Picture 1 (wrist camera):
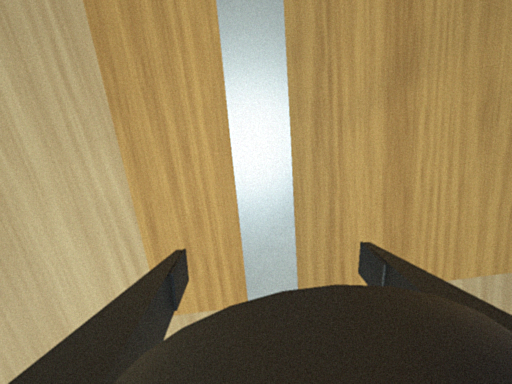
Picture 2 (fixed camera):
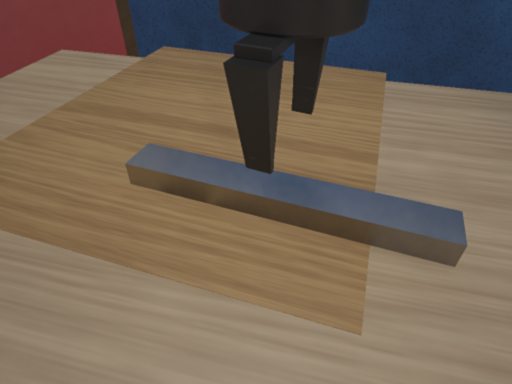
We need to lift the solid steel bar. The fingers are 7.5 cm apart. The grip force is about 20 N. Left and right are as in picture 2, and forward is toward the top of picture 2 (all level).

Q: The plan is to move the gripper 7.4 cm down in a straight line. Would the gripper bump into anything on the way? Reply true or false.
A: true
